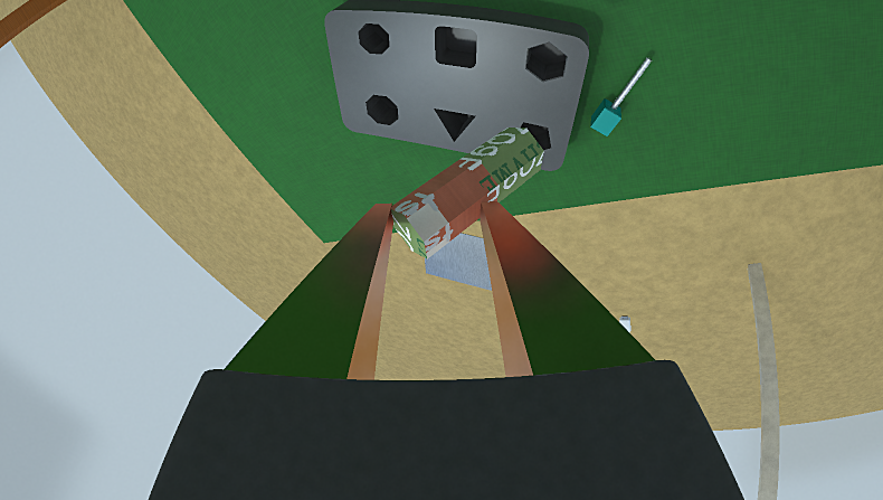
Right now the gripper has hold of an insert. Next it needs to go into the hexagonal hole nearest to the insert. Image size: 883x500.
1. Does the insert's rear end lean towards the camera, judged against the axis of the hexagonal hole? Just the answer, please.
No
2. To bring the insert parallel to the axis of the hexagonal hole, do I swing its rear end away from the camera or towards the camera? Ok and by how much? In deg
Towards, 9°
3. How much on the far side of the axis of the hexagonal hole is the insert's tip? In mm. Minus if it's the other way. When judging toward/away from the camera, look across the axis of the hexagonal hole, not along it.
0.8
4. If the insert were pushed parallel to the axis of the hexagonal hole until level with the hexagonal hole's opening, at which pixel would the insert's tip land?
[546, 63]
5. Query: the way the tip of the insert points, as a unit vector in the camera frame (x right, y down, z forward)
[0.74, -0.57, 0.35]
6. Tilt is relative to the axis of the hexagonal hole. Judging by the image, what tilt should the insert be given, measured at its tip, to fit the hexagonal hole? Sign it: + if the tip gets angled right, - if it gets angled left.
-30°
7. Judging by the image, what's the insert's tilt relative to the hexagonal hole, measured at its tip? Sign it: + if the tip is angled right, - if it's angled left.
30°
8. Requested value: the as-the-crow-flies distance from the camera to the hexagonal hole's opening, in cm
26.7 cm
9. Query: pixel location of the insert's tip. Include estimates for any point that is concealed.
[524, 148]
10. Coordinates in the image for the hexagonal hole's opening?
[546, 62]
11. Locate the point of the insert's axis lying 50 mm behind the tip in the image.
[443, 207]
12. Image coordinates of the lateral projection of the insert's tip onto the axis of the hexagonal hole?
[523, 146]
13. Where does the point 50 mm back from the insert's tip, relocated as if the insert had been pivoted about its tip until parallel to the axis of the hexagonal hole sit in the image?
[501, 227]
